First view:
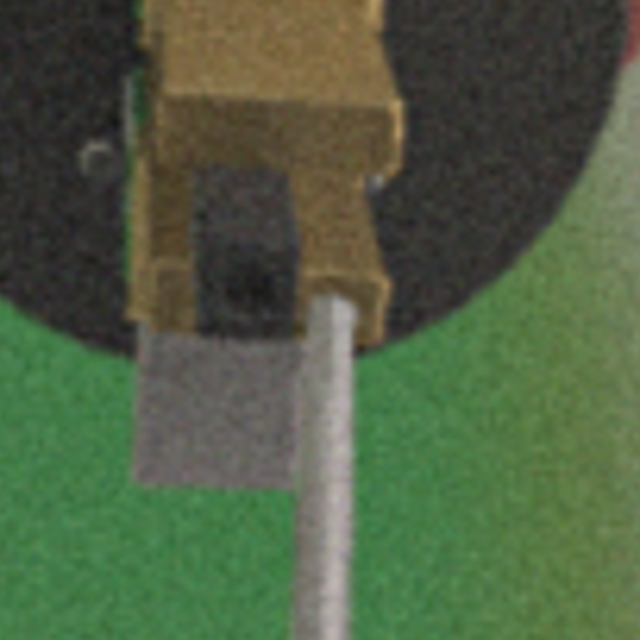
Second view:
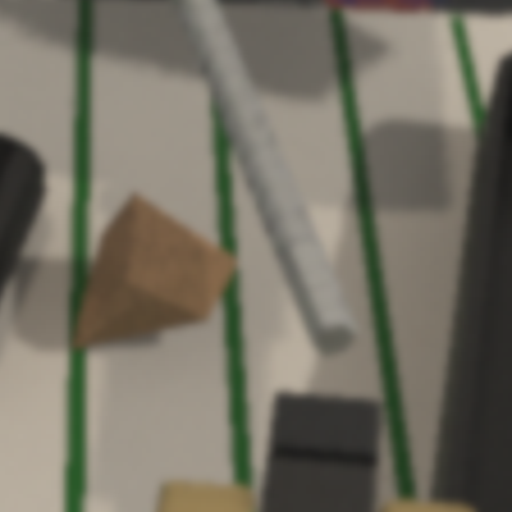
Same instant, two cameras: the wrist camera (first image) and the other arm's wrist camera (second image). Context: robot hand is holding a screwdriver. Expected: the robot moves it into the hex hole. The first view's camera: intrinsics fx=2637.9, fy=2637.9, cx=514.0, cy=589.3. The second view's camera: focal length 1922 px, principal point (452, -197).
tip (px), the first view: (329, 311)
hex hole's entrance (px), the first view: (249, 292)
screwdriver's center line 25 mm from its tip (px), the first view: (322, 549)
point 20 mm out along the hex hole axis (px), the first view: (261, 394)
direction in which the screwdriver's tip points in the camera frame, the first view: [-0.03, -0.74, 0.67]
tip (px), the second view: (336, 339)
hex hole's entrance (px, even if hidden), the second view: (325, 426)
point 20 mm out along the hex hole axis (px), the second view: (343, 248)
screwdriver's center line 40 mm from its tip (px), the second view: (216, 54)
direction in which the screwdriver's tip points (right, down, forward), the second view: [0.34, 0.45, -0.83]
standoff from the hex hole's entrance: 3.4 mm
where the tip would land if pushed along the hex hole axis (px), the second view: (332, 372)
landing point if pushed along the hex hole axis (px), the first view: (326, 295)

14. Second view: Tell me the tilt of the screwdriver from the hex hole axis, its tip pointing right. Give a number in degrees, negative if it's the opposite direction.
21

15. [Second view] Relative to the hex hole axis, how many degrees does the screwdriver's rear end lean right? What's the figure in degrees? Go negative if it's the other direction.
-21

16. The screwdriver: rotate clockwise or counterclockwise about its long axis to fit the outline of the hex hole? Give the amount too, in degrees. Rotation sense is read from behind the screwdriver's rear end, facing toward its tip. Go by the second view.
Unclear from this view: probably between 6° clockwise and 24° counterclockwise. I'd look again from closer, or from another side.

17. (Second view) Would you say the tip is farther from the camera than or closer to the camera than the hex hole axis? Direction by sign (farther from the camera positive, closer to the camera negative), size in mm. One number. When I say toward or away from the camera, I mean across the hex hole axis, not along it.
-6.0

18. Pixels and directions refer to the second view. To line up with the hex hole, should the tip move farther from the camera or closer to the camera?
farther

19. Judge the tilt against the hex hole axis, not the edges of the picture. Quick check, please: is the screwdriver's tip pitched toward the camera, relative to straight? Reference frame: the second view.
Yes

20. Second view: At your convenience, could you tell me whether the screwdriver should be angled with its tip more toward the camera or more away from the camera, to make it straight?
Away

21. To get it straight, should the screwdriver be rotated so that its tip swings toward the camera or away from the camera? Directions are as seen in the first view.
Away from the camera

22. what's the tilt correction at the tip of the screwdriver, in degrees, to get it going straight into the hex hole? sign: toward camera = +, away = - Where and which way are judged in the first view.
-20°
